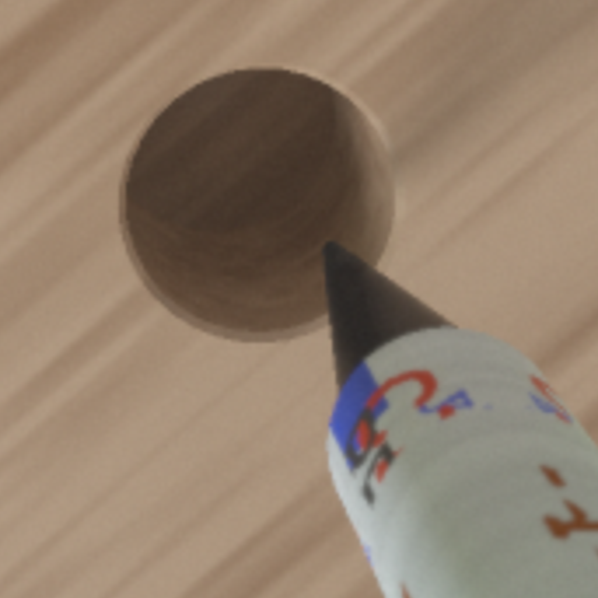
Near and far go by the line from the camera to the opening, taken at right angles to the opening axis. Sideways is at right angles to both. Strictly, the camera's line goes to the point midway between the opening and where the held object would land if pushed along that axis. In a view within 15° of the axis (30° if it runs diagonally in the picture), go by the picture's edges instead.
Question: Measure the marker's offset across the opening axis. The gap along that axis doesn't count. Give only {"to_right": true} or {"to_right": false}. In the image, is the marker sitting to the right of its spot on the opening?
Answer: {"to_right": true}
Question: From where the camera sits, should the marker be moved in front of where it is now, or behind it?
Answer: in front
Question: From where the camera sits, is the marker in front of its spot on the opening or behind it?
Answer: behind
